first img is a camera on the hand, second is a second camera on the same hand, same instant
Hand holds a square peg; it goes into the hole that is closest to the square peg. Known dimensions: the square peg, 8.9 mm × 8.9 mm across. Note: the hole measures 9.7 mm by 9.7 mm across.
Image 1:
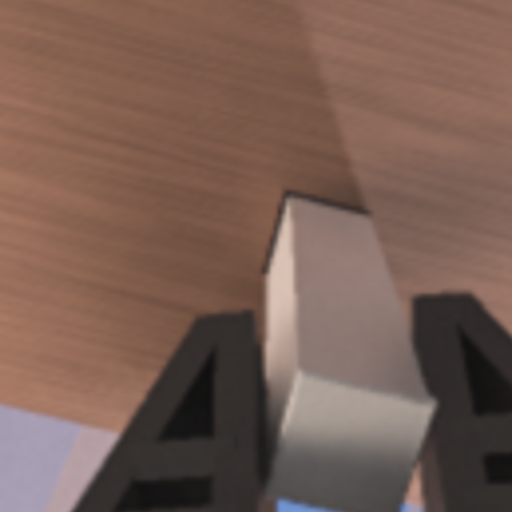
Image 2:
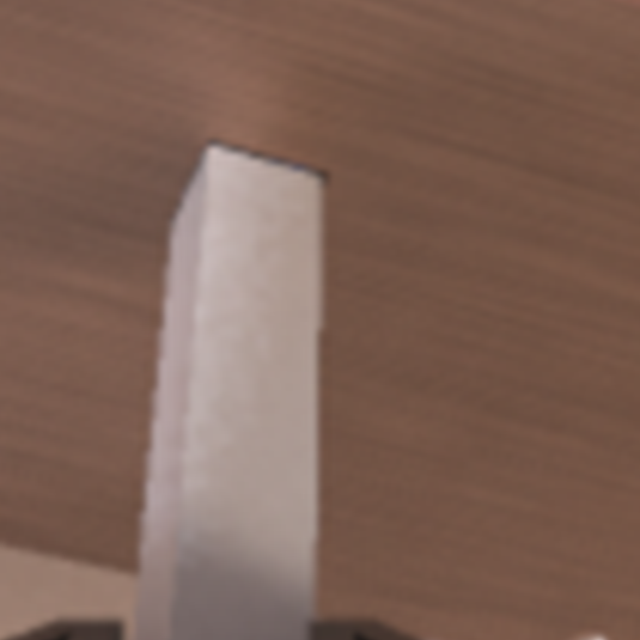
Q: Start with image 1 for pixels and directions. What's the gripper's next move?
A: It's lined up and straight, so slide it straight in.
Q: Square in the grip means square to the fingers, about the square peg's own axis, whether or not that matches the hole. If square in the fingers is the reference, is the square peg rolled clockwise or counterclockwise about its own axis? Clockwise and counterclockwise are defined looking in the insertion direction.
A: clockwise
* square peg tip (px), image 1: (318, 245)
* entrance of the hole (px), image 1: (316, 243)
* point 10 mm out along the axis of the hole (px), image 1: (319, 265)
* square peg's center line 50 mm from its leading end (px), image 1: (342, 413)
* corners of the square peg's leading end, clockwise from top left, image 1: (289, 196), (368, 216), (346, 293), (268, 273)
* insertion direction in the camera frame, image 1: [0.02, -0.35, 0.94]
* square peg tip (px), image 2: (246, 198)
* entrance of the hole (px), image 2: (249, 199)
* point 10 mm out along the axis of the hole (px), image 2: (243, 295)
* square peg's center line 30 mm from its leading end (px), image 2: (227, 523)
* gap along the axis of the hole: 0.0002 m
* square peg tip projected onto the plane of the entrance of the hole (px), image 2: (246, 196)
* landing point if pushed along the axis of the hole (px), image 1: (318, 245)
